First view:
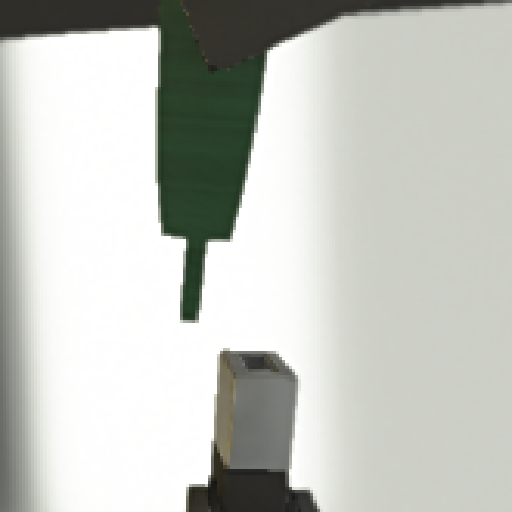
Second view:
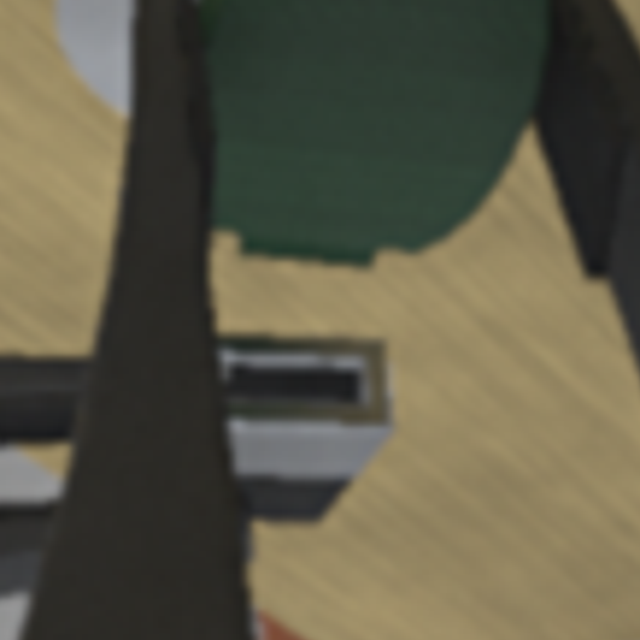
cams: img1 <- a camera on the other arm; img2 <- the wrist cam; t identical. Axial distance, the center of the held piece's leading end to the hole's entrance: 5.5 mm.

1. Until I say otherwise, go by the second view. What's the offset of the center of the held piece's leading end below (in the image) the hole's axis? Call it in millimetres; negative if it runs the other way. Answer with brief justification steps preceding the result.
Leading end at (304, 248), hole at (294, 379)
Gap along the axis ≈ 5.5 mm
Pushed straight in, it lands at (288, 276)
Its miss has a component of 103.1 px toward the top of the picture
Scale that way ≈ 12.54 px/mm
Offset = 103.1 / 12.54 = 8.2 mm
Final answer: -8.2
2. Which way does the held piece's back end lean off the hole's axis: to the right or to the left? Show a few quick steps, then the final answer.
Leading end at (304, 248)
30 mm back along its center line: (354, 65)
If it were straight, that would be at (414, 61)
The difference has a component of 59.4 px to the left
At about 15.16 px/mm, that's 59.4 / 15.16 = 3.9 mm
Its back end leans asin(3.9 / 30) = 7° that way, so its leading end points to the right
Final answer: Left
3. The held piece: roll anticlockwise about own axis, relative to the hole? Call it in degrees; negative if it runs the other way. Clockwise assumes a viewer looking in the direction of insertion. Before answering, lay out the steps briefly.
Across its leading end, its midline runs from (241, 241) to (368, 255)
Matched to the hole, that would run from (241, 249) to (368, 247)
So it's rolled about 7° clockwise
Final answer: -7
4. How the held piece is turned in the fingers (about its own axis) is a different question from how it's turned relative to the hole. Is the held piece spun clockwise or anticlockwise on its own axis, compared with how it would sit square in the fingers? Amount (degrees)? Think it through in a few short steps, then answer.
Across its leading end, its midline runs from (241, 241) to (368, 255)
Square in the fingers, that would run from (241, 249) to (368, 247)
So it's rolled about 7° clockwise
Final answer: Clockwise, 7 degrees
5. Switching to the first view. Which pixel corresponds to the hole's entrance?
(257, 361)
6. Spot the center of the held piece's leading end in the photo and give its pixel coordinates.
(190, 310)
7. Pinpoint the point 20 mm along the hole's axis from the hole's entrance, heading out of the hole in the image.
(272, 184)
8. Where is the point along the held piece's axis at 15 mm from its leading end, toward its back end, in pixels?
(202, 178)
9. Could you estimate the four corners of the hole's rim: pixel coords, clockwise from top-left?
(239, 351), (262, 352), (276, 370), (251, 369)
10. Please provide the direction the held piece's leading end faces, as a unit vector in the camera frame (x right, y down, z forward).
[-0.06, 0.90, 0.43]
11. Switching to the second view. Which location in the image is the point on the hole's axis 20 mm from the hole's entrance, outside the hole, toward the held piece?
(362, 276)
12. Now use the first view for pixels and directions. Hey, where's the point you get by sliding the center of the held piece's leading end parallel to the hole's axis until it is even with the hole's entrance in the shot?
(187, 357)
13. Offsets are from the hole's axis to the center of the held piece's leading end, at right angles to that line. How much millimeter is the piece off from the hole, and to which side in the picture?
8.2 mm to the left
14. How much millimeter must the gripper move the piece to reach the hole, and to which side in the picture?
8.2 mm to the right
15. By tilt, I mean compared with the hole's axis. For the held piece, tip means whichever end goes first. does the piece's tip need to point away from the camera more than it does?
no
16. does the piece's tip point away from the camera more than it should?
yes
